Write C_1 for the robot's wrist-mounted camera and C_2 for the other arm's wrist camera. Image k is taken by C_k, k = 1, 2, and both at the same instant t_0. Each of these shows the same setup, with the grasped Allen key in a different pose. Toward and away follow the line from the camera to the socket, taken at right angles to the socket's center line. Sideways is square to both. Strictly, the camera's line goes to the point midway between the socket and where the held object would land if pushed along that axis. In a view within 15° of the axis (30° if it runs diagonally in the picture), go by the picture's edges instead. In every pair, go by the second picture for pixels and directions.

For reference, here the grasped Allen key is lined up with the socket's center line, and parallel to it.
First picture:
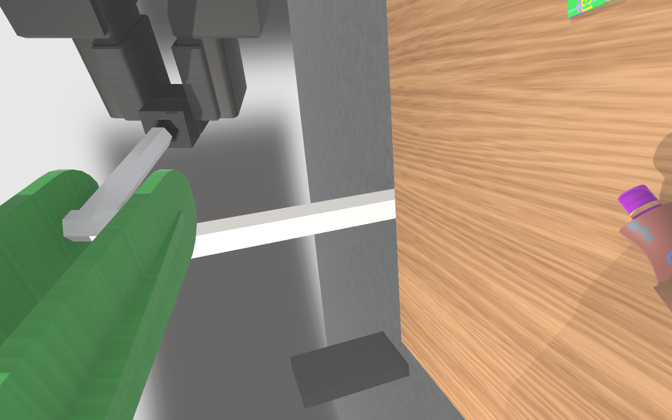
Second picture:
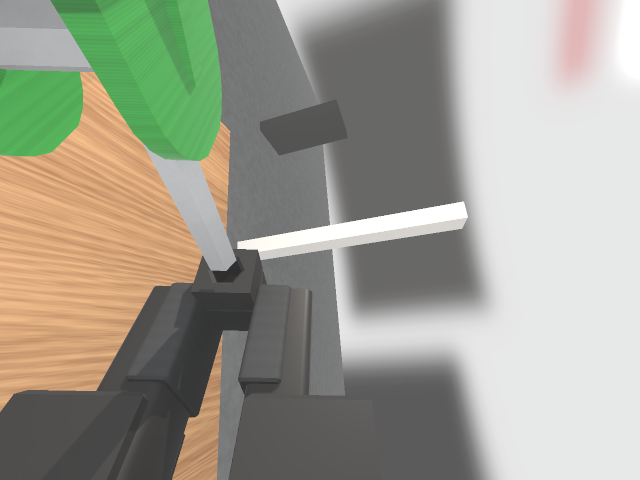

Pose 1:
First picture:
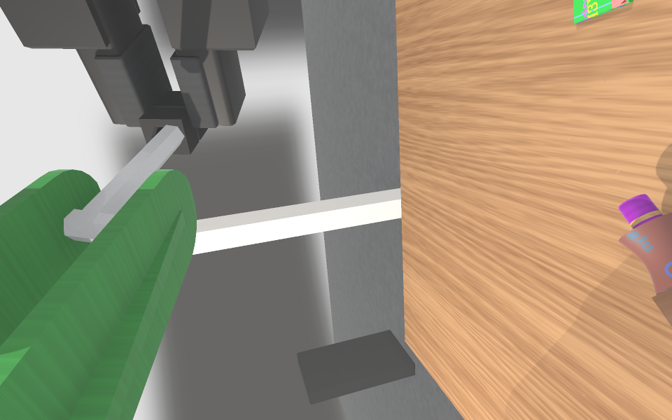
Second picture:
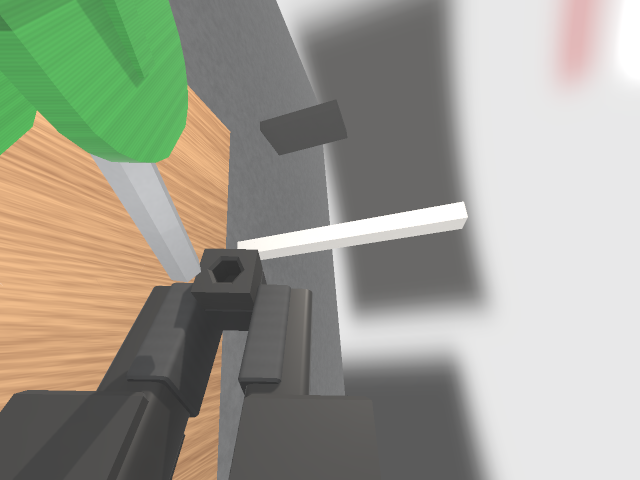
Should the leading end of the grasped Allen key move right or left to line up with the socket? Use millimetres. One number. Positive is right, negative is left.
7.0
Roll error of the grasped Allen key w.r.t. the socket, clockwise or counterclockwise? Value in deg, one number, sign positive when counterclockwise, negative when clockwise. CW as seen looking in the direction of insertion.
-6.0
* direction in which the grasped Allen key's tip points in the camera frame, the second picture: [-0.08, 0.62, 0.78]
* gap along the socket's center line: 5.8 mm

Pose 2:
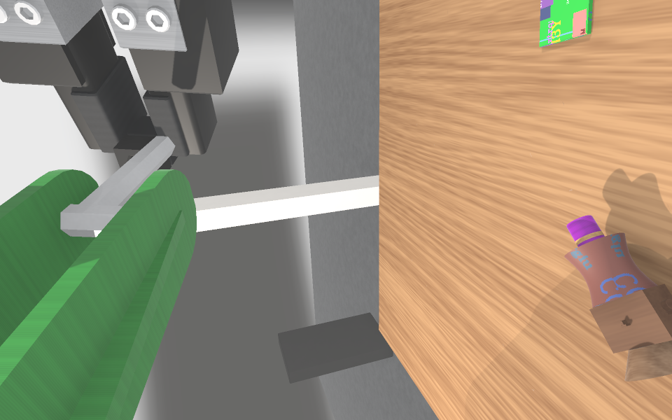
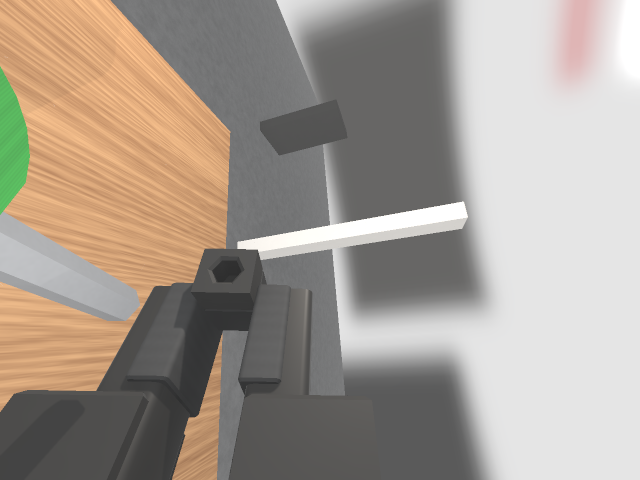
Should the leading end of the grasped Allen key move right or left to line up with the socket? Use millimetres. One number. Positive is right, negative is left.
18.7
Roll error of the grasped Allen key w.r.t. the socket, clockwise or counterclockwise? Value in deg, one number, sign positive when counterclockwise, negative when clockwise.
0.5
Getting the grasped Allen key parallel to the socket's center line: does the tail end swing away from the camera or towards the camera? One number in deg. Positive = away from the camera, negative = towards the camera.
5.8
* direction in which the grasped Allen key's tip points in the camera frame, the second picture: [-0.01, 0.49, 0.87]
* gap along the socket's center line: 7.3 mm

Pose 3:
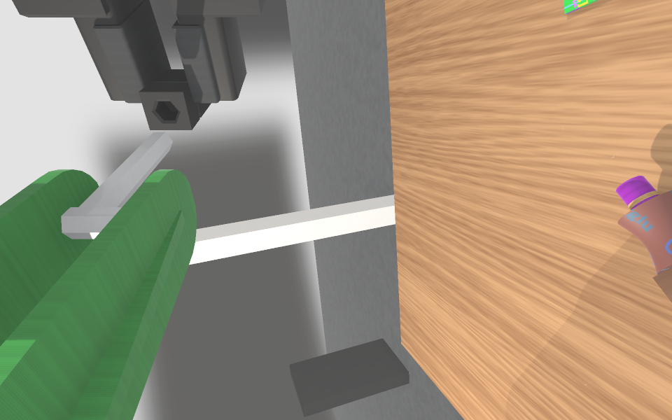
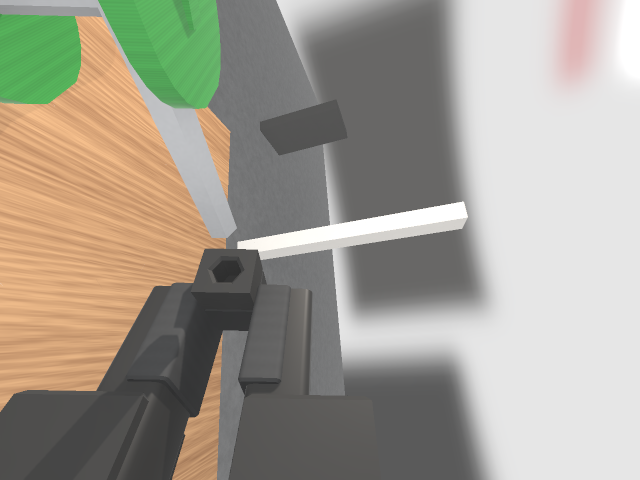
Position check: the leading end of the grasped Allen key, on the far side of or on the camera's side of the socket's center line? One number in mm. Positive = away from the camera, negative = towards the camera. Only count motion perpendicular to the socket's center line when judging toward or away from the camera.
5.0
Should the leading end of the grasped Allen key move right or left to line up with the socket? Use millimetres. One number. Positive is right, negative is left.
-2.7
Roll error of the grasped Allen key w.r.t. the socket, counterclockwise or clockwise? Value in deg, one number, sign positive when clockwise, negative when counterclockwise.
0.0
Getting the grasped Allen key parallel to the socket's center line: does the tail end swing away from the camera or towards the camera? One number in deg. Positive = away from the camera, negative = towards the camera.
1.7
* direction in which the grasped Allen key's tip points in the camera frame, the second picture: [-0.02, 0.58, 0.81]
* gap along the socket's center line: 7.6 mm

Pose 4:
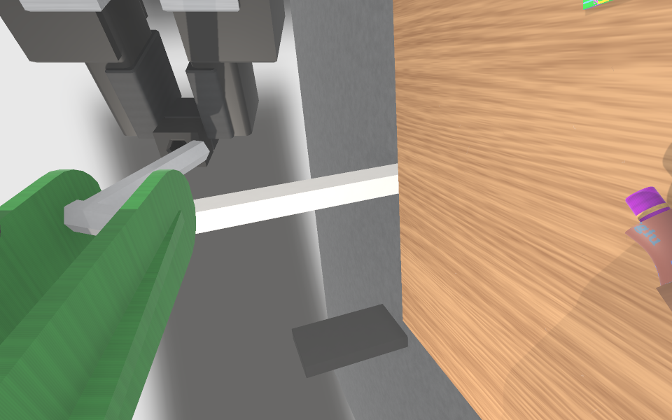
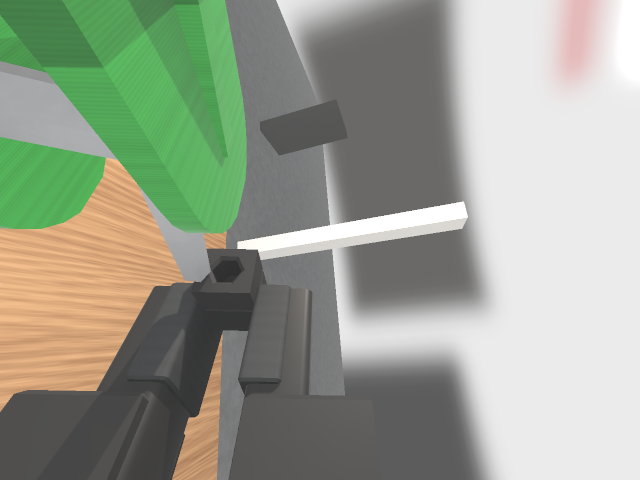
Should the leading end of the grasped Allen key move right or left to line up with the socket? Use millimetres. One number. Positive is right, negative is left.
5.6
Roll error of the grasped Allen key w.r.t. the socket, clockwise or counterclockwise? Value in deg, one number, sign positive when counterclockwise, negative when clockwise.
0.0
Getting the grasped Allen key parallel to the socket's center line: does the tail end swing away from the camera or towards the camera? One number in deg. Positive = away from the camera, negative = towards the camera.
18.0
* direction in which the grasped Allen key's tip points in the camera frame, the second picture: [-0.27, 0.42, 0.87]
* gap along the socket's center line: 1.0 mm

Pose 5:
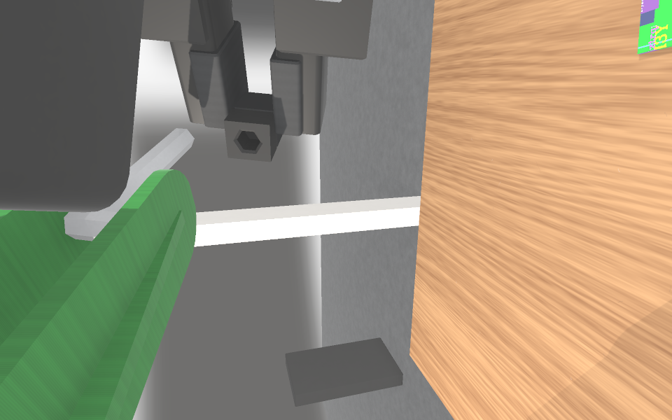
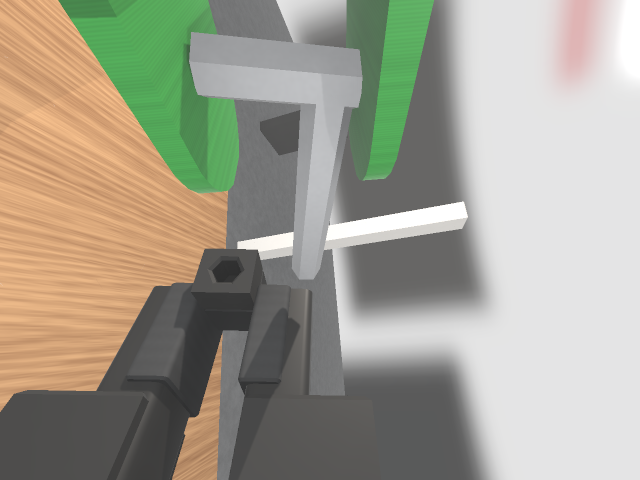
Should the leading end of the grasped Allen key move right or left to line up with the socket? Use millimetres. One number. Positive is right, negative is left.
-17.2
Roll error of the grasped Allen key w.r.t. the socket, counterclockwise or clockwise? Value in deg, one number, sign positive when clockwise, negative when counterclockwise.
-4.0
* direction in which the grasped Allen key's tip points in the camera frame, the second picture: [-0.11, 0.61, 0.79]
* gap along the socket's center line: 0.4 mm
